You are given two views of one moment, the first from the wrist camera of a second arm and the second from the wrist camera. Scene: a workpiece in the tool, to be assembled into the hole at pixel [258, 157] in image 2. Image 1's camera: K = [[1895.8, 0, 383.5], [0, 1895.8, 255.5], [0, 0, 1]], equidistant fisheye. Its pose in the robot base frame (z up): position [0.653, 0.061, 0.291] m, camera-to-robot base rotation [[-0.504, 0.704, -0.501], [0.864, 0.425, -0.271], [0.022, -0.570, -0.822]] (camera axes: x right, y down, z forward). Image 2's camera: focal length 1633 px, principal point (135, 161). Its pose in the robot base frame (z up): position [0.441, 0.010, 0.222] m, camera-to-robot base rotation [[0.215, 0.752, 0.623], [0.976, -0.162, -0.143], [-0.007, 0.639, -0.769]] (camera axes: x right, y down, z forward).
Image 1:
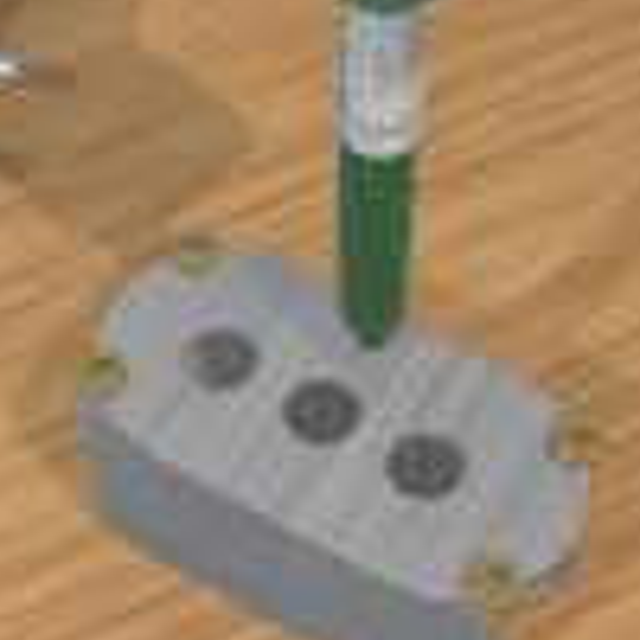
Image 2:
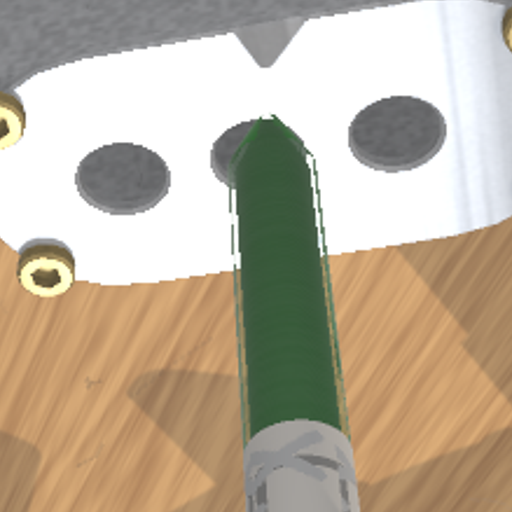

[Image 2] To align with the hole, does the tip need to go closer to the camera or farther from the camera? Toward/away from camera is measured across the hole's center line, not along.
Farther

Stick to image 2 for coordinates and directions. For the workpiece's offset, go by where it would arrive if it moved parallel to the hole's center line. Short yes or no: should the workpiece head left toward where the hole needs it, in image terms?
Yes
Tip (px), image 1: (372, 345)
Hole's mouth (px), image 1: (321, 408)
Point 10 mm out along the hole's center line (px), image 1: (321, 366)
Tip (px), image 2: (267, 120)
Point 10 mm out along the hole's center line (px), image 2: (263, 219)
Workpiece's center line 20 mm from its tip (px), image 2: (279, 255)
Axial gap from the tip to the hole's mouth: 0.0048 m
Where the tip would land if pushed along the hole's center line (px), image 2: (265, 92)
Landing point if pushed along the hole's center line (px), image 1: (371, 365)

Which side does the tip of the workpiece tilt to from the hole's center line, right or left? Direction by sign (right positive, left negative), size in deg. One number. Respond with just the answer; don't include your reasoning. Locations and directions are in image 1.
0
